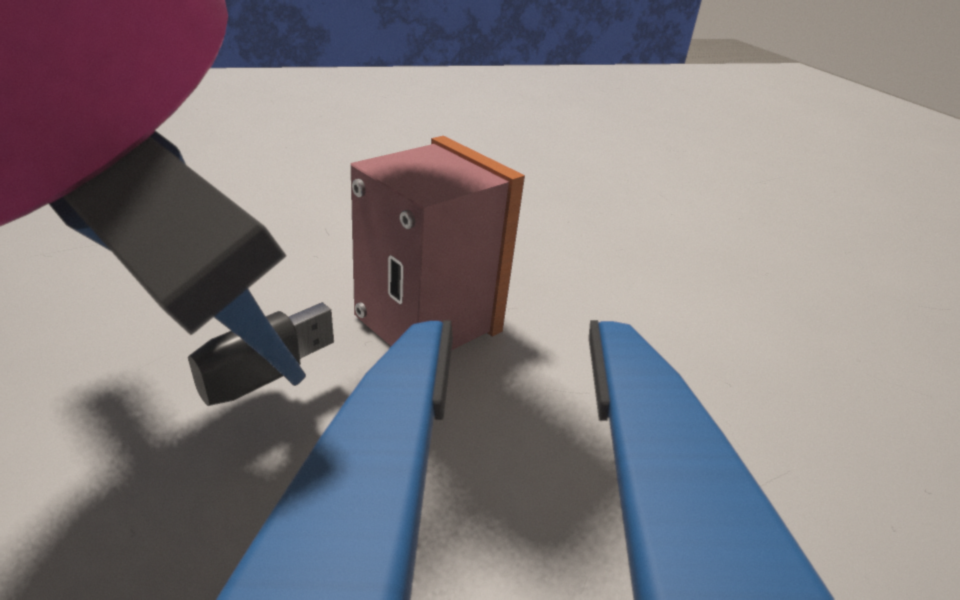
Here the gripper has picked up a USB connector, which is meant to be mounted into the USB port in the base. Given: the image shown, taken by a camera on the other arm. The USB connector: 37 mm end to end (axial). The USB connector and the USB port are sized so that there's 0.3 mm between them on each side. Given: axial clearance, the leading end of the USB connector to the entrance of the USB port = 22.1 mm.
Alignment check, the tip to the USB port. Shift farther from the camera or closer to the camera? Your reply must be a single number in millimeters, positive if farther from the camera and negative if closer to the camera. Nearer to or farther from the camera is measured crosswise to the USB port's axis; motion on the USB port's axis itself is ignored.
-4.7

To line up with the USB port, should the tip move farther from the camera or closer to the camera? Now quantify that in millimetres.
Closer, 4.7 mm

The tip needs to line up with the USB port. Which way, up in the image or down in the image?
Up

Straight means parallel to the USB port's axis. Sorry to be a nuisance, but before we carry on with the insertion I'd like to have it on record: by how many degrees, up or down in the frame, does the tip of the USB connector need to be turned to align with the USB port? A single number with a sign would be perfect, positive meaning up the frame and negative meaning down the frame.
-2.4°

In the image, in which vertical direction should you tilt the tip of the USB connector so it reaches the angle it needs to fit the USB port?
Down

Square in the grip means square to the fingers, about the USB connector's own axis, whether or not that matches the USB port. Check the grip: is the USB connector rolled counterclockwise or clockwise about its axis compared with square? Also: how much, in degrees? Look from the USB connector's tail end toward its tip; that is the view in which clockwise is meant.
0.0°
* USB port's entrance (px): [395, 280]
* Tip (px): [328, 322]
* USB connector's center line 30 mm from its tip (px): [225, 369]
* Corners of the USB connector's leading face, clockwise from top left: [322, 301], [331, 308], [334, 342], [326, 335]
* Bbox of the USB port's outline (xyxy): [390, 258, 401, 301]
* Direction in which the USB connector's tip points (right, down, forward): [0.72, -0.37, 0.59]
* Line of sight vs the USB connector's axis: 66.8°
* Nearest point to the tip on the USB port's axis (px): [329, 305]
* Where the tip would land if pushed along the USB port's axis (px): [393, 296]
